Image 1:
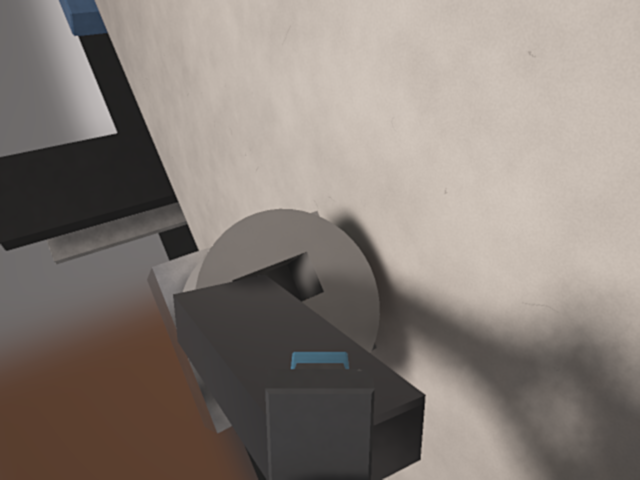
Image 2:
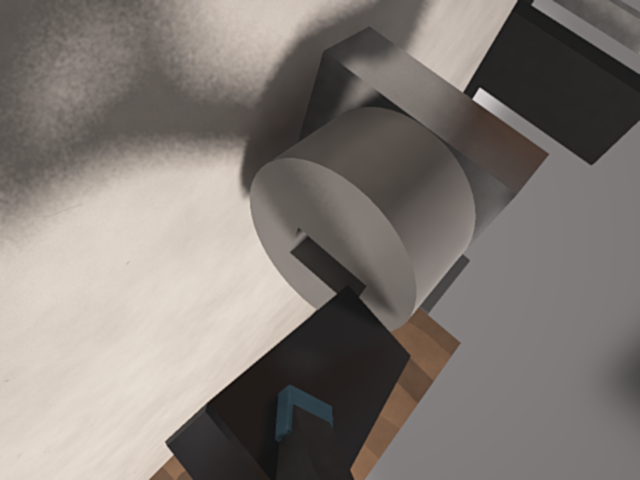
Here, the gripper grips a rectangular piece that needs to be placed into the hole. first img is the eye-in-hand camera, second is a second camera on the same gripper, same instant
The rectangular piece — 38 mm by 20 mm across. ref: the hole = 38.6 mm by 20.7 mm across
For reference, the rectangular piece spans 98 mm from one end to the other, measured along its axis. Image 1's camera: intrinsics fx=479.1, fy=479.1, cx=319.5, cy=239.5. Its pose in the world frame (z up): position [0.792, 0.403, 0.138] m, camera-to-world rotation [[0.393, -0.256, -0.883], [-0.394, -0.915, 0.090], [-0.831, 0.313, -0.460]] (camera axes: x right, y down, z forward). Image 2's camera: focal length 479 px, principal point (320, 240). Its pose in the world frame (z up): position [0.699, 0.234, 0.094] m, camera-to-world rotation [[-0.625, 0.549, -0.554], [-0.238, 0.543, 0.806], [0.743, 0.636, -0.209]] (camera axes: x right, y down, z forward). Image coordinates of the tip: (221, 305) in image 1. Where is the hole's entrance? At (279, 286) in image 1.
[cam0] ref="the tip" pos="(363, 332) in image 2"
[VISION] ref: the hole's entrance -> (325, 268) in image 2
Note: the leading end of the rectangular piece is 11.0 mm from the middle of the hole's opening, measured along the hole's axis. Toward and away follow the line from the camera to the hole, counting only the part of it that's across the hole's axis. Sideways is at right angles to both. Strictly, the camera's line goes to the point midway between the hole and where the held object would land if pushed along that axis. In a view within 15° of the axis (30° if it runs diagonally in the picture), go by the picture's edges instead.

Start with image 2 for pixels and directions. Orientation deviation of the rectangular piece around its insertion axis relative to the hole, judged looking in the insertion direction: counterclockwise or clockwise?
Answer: clockwise
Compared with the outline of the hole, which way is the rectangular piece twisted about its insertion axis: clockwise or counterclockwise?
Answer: It's twisted clockwise.
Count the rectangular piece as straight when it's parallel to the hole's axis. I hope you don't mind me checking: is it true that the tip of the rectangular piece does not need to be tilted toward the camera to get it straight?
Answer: No
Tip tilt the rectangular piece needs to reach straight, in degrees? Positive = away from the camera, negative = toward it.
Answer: -31°
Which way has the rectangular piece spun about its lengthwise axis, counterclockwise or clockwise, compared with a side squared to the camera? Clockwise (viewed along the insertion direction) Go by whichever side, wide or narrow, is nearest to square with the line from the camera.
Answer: clockwise
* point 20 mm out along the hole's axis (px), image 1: (295, 278)
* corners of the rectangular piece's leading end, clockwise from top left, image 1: (175, 295), (261, 276), (262, 315), (179, 336)
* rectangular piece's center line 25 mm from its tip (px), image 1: (246, 331)
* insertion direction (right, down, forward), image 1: [-0.39, 0.26, 0.88]
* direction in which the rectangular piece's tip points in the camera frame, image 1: [-0.52, -0.26, 0.81]
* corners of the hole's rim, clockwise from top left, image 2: (298, 227), (366, 286), (352, 307), (289, 252)
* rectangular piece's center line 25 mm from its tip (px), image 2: (342, 357)
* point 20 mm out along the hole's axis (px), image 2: (296, 296)
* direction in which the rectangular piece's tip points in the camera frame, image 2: [0.39, -0.20, 0.90]
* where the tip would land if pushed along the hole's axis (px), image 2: (378, 315)
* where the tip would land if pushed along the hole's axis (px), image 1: (216, 309)
